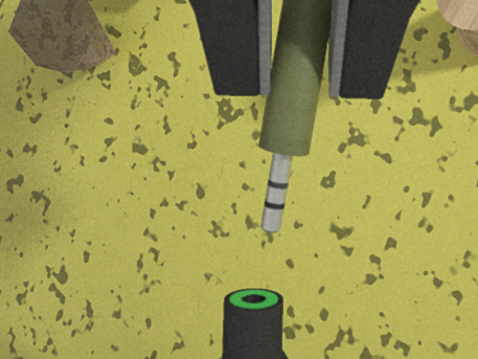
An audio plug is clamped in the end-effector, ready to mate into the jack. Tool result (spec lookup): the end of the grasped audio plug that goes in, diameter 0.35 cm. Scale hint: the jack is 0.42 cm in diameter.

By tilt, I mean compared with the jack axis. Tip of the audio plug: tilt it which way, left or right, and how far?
8° to the right

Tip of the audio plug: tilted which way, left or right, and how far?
8° to the left

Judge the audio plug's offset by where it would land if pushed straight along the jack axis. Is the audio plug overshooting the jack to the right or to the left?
right

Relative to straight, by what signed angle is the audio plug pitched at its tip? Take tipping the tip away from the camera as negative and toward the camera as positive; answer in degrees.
-4°

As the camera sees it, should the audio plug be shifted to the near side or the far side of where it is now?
the near side

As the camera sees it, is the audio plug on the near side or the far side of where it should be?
the far side

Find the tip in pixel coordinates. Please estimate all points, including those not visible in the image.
x=270, y=230

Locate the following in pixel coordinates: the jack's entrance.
x=253, y=298

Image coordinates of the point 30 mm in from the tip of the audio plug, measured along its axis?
x=299, y=55

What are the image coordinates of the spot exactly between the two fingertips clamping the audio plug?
x=299, y=74

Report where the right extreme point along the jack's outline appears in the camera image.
x=266, y=298

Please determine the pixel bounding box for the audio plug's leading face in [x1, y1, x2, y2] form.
[262, 228, 277, 233]

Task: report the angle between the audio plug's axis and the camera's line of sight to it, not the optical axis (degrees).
71°

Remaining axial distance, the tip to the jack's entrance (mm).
10.8 mm

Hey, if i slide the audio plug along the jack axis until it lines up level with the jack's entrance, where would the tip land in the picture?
x=268, y=295
